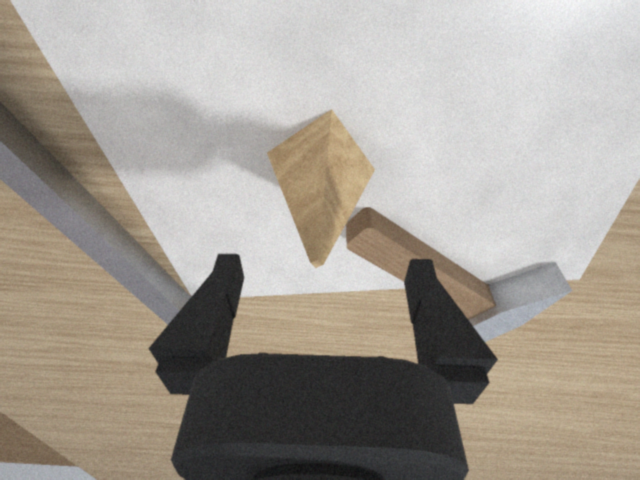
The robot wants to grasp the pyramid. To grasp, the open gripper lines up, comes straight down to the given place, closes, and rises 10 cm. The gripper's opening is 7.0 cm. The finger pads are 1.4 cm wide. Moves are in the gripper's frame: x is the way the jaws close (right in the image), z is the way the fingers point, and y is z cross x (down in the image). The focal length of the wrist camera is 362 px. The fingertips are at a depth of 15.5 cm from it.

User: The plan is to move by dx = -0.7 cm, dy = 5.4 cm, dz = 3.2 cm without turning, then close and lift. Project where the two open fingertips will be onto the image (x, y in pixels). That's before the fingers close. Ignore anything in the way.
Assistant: [253, 284] and [371, 288]

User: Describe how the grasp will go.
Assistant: The fingers miss it, and close on air.
